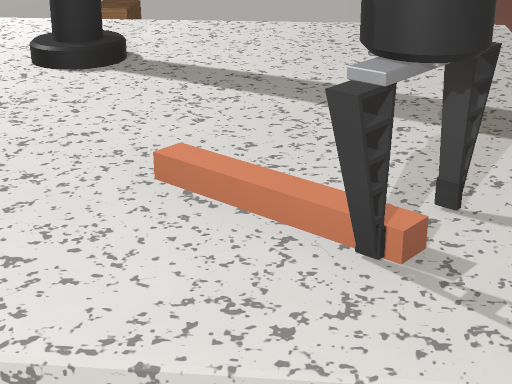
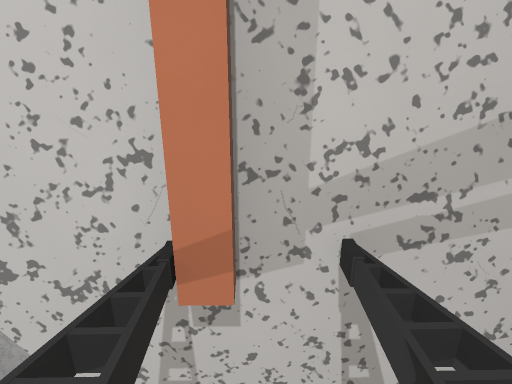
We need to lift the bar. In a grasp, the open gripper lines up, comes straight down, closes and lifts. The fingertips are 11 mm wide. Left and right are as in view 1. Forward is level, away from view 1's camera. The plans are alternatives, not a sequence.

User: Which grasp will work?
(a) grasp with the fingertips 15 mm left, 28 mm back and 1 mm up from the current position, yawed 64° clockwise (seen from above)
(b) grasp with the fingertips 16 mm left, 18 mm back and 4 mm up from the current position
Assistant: (b)

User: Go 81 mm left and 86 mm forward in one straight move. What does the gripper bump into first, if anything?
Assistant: The bar

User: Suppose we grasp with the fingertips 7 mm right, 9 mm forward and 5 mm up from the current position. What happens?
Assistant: A finger hits the bar on the way in.

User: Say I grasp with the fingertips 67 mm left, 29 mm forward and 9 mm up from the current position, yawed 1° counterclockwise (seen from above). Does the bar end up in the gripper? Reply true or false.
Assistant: true

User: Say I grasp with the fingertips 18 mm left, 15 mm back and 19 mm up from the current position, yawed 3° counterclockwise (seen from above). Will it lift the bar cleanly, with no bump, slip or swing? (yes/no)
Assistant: no

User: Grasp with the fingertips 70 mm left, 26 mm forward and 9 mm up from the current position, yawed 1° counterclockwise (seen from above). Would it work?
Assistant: Yes.

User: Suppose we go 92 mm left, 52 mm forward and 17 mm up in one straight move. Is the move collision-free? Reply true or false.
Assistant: true

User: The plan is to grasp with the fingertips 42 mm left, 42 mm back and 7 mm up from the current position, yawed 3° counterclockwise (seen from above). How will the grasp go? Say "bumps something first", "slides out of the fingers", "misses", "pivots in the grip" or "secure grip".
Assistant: bumps something first

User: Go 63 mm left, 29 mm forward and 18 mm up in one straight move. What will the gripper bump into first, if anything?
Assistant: Nothing

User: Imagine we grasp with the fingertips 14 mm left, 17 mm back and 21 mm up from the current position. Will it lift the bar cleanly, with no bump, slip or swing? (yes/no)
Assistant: no

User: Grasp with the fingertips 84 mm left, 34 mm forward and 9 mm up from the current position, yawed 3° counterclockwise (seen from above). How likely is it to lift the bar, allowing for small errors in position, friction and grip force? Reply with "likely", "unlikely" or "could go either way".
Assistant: likely
